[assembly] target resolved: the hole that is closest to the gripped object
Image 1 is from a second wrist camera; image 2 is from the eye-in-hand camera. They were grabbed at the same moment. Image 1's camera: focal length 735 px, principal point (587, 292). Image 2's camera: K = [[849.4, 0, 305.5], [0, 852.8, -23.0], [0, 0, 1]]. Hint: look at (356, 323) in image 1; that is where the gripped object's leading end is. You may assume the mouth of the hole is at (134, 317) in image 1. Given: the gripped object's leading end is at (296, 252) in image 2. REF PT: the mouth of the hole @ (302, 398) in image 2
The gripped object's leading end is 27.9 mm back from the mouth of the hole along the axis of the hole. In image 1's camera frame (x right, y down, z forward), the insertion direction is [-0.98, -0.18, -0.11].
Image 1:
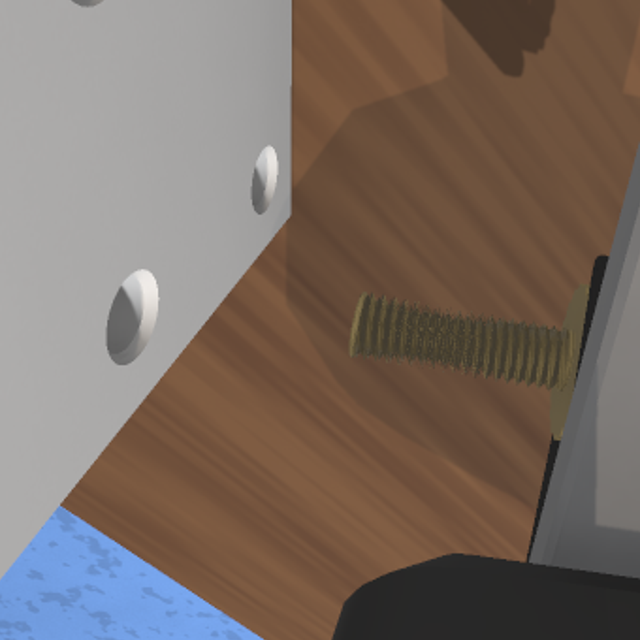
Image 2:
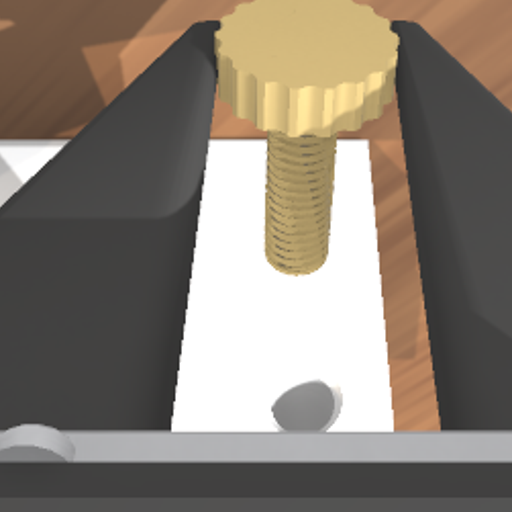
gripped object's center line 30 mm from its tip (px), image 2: (304, 90)

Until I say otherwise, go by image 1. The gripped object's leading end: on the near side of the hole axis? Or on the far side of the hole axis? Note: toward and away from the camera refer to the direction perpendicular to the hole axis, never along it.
far side

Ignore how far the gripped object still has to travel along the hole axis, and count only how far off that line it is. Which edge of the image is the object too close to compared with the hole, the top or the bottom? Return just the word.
top

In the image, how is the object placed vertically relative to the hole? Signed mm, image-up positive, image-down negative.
+4.3 mm
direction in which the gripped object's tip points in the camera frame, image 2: [-0.04, 0.88, 0.47]
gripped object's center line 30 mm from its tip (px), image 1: (557, 358)
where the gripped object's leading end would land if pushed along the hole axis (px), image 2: (297, 366)
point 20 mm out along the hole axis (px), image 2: (302, 319)
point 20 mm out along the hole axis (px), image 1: (286, 343)
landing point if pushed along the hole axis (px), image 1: (155, 289)
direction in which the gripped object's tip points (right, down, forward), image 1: [-0.97, -0.19, -0.18]

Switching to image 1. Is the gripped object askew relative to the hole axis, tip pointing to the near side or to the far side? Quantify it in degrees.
near side, 4°

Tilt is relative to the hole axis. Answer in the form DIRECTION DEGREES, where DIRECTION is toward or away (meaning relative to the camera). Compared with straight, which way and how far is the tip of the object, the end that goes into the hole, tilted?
toward 4

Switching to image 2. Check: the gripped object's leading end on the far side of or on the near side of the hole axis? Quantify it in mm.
far side, 5.8 mm

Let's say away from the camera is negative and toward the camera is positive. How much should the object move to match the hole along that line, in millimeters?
+5.8 mm
